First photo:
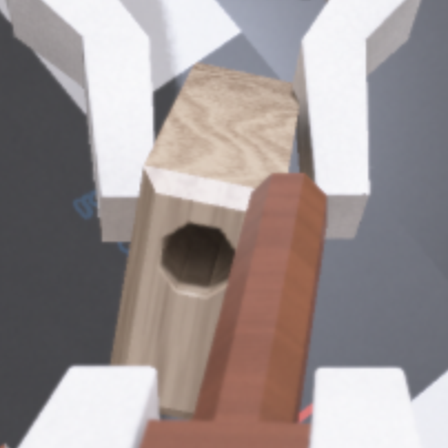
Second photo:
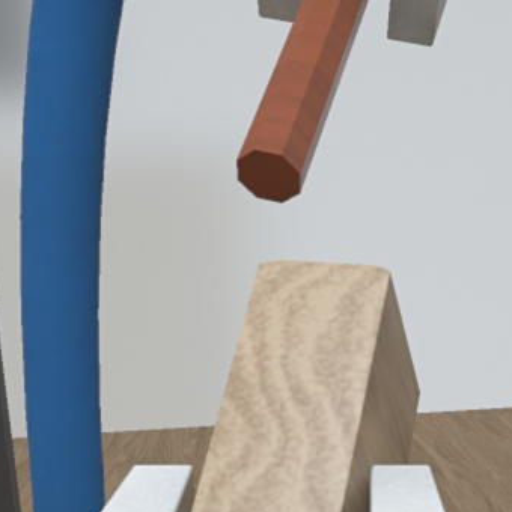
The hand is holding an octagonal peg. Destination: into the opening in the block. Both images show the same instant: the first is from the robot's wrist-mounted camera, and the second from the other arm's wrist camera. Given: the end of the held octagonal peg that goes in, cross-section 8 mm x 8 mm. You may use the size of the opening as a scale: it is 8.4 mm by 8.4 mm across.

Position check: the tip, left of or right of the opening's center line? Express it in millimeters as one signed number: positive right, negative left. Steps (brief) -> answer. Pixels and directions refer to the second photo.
Tip at [268, 177], opening at [341, 294]
Gap along the axis ≈ 8.9 mm
Pushed straight in, it lands at [252, 236]
Its miss has a component of 101.3 px left
Scale that way ≈ 8.17 px/mm
Offset = 101.3 / 8.17 = 12.4 mm
So: -12.4
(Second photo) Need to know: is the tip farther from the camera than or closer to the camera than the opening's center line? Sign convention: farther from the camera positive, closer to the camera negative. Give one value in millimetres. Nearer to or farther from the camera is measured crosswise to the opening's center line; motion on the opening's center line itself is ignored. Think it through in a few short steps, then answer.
The second photo: tip at [268, 177], opening at [341, 294]
The first photo: tip at [289, 207], opening at [197, 260]
Let g be the gap along the axis, d the offset away from the second photo's camera, and s the offset to the right in the second photo
s ≈ -12.4 mm
In the second photo it looks 11.9 mm out along the axis: 0.86 g - 0.51 d - 0.03 s = 11.9
In the first photo it looks -8.2 mm out along the axis: 0.37 g + 0.82 d + 0.43 s = -8.2
Solving: g = 8.9 mm, d = -7.5 mm
So: -7.5
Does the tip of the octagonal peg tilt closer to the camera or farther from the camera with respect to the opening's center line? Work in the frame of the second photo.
Closer
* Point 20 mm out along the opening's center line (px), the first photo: [175, 330]
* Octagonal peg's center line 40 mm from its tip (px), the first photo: [245, 425]
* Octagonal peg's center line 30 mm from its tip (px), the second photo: [326, 26]
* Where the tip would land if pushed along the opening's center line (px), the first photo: [293, 182]
